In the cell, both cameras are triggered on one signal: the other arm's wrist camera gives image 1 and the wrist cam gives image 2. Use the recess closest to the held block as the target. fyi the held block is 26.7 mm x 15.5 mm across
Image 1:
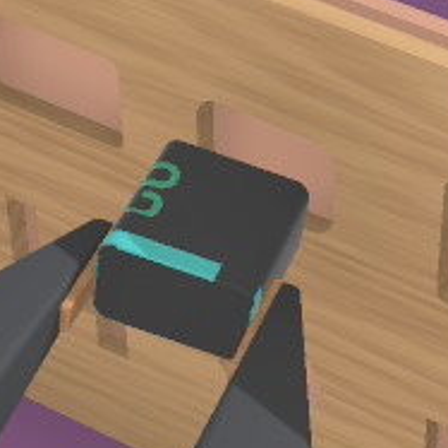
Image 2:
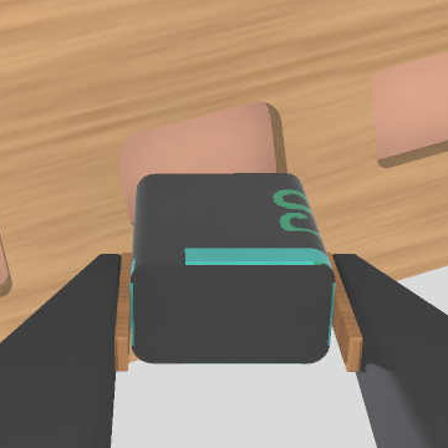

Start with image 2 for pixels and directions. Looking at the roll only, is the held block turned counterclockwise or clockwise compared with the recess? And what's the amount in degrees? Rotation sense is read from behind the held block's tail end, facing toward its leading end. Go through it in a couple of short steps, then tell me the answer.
Across its leading end, its midline runs from (136, 217) to (300, 217)
Matched to the recess, that would run from (137, 229) to (300, 204)
So it's rolled about 9° clockwise
=> 9 deg clockwise

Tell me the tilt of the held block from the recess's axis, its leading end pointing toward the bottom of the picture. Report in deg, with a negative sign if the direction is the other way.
-4

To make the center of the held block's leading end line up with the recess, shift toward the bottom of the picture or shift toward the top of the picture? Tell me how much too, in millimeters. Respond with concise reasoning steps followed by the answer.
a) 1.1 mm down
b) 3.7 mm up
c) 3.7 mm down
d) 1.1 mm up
Leading end at (218, 217), recess at (205, 169)
Gap along the axis ≈ 14.6 mm
Pushed straight in, it lands at (189, 190)
Its miss has a component of 20.4 px toward the bottom of the picture
Scale that way ≈ 5.45 px/mm
Offset = 20.4 / 5.45 = 3.7 mm
=> b

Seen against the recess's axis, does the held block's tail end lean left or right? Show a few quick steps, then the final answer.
Leading end at (218, 217)
30 mm back along its center line: (230, 304)
If it were straight, that would be at (296, 288)
The difference has a component of 61.6 px left
At about 6.93 px/mm, that's 61.6 / 6.93 = 8.9 mm
Its tail end leans asin(8.9 / 30) = 17° that way, so its leading end points right
=> left
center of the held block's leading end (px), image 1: (233, 196)
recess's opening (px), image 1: (264, 167)
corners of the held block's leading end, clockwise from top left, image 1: (166, 134), (312, 184), (298, 255), (157, 207)
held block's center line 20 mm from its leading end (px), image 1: (197, 259)
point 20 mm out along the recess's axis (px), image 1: (199, 218)
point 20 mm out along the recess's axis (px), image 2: (248, 204)
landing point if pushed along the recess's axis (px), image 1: (280, 159)

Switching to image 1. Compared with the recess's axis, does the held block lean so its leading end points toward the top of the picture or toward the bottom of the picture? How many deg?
13 deg up

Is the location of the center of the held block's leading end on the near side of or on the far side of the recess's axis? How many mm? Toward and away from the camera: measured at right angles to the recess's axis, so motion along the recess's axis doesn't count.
4.7 mm to the near side

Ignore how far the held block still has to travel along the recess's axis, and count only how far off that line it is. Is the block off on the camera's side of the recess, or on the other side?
the camera's side
